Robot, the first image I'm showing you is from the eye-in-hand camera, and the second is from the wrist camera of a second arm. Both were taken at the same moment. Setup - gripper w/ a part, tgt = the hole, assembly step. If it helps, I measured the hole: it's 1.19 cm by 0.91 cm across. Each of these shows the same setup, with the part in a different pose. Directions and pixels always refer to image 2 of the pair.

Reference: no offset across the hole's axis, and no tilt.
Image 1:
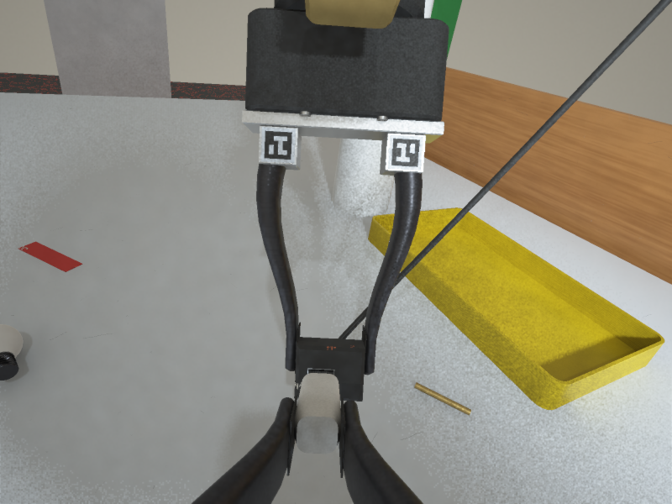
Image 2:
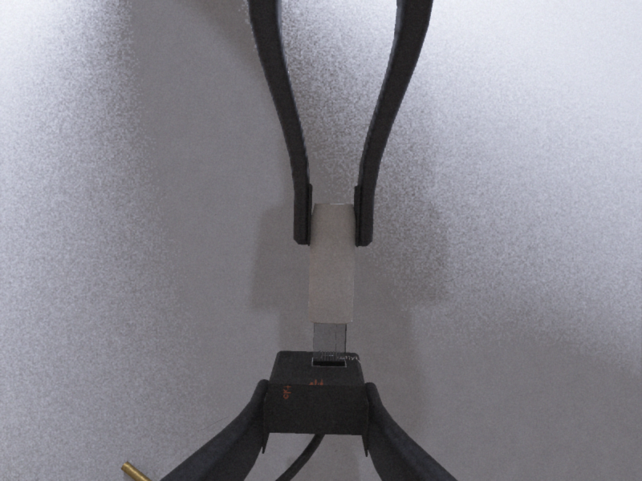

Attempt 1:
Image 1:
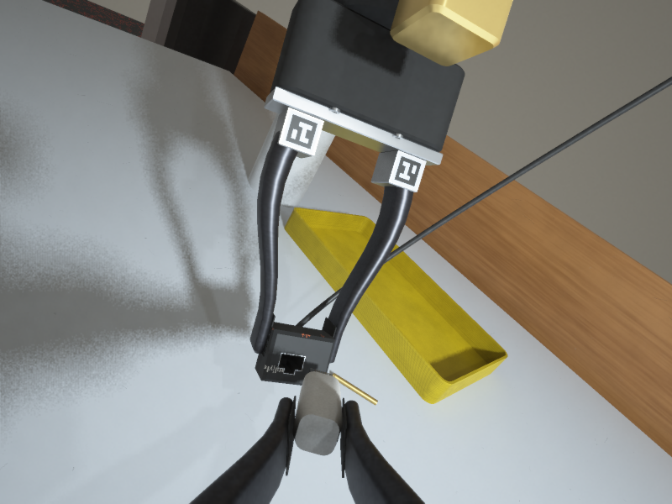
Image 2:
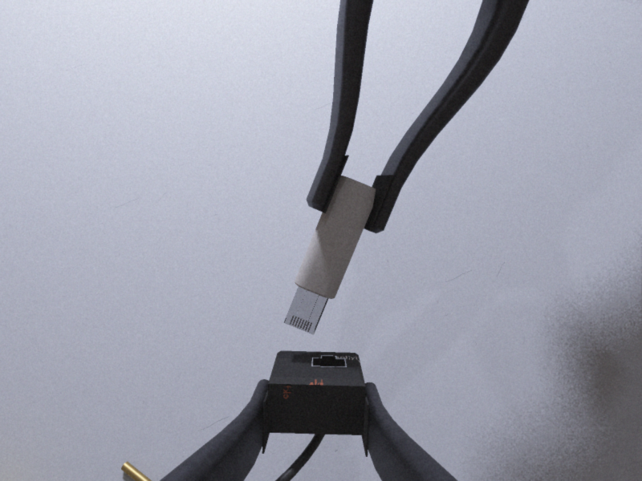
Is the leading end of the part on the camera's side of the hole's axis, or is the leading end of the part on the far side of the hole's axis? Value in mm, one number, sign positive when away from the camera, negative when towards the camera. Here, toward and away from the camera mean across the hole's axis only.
1.9
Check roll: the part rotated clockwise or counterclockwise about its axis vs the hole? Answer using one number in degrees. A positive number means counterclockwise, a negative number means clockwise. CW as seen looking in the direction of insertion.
-2
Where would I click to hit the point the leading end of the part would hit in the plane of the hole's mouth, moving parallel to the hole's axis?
[298, 359]
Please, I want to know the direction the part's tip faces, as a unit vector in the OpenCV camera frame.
[-0.37, 0.92, 0.08]

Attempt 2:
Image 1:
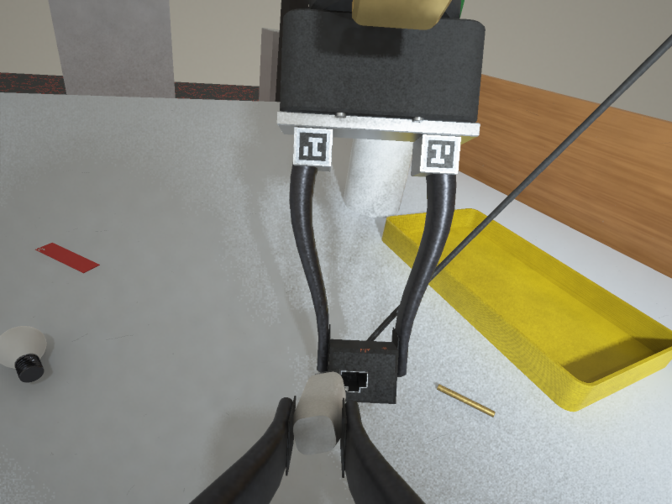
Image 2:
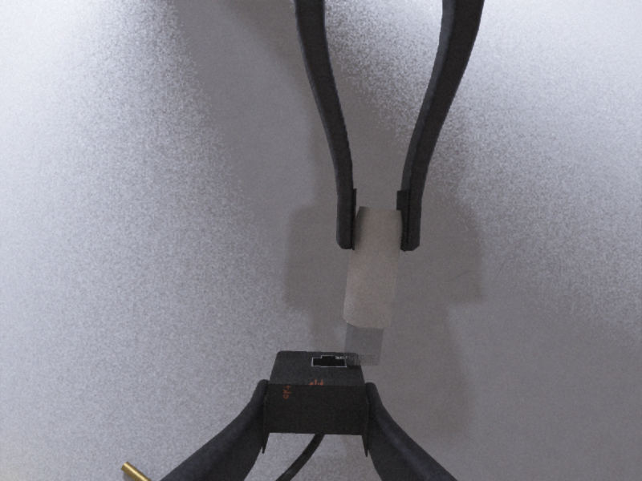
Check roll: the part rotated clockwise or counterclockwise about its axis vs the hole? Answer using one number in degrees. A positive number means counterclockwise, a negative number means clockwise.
15
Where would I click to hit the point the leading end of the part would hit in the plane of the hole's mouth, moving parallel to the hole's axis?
[360, 363]
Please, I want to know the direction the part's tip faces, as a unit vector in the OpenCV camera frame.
[-0.11, 0.99, 0.10]

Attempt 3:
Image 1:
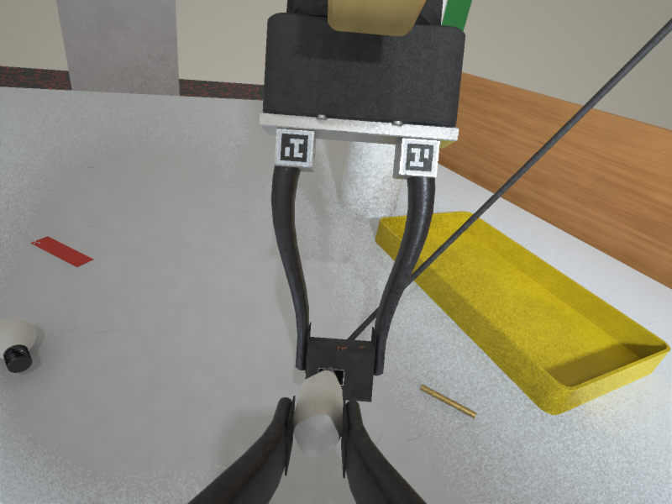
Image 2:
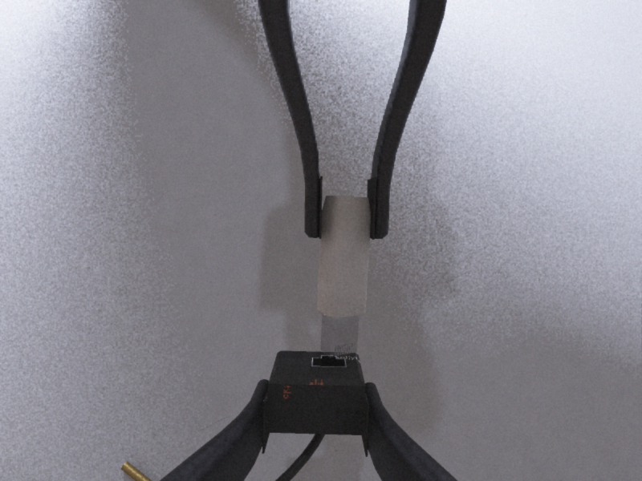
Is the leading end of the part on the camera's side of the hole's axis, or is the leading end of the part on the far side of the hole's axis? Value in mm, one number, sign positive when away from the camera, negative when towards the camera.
-0.4
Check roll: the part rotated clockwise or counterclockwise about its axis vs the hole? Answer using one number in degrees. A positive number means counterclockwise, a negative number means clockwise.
30
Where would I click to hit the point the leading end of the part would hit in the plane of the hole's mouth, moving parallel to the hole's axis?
[338, 363]
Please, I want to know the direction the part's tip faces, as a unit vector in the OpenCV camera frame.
[-0.05, 0.99, 0.11]

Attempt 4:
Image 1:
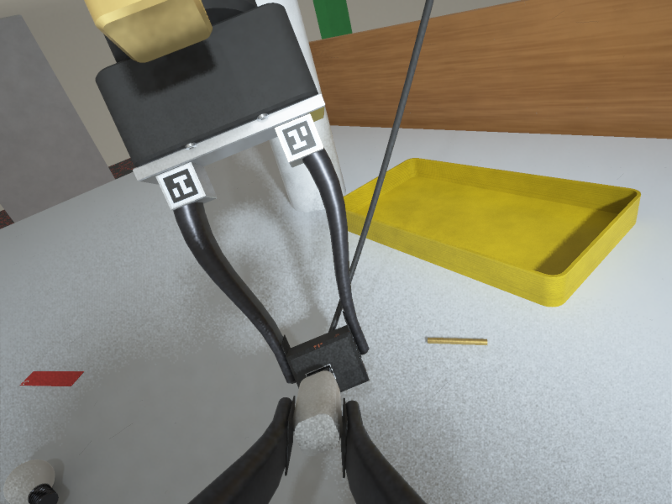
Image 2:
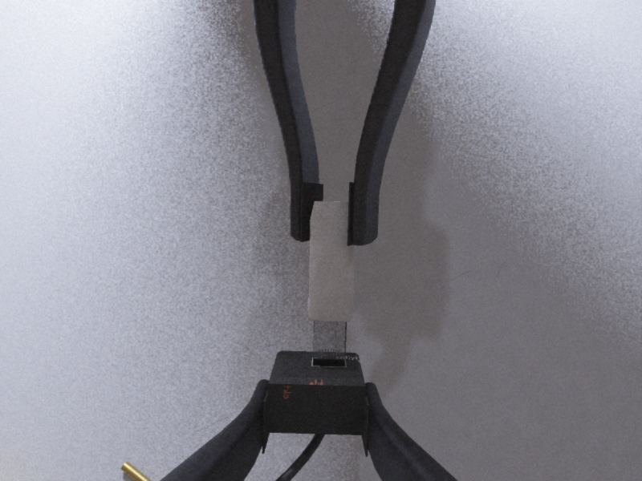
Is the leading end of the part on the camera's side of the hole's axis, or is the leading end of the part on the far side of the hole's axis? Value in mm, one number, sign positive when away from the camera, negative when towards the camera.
0.1
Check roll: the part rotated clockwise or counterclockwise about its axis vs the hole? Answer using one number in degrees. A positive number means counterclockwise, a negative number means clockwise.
0
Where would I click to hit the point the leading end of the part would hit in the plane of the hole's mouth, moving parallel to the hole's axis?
[328, 362]
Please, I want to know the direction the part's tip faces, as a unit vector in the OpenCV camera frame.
[-0.02, 0.99, 0.11]

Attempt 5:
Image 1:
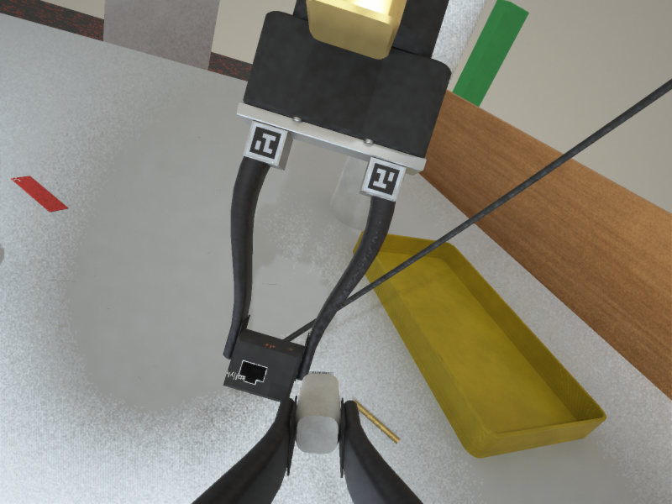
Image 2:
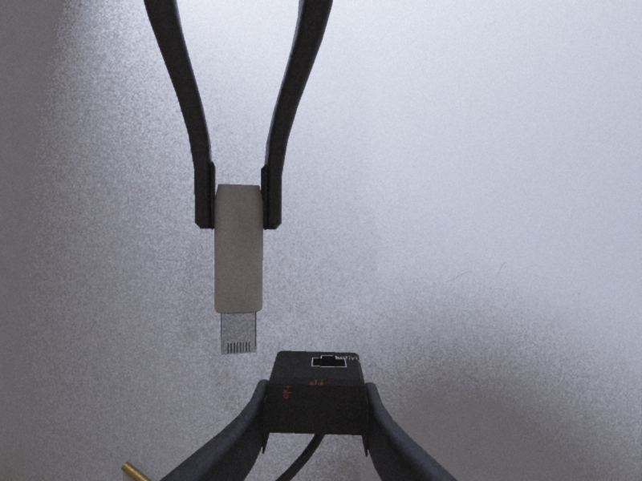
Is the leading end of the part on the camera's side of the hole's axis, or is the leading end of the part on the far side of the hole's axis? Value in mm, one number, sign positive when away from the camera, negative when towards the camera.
-5.0
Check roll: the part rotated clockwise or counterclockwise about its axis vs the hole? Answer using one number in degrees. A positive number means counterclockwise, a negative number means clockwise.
14
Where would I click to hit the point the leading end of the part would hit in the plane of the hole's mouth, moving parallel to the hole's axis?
[238, 369]
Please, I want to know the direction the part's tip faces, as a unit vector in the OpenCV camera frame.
[-0.03, 0.99, 0.11]
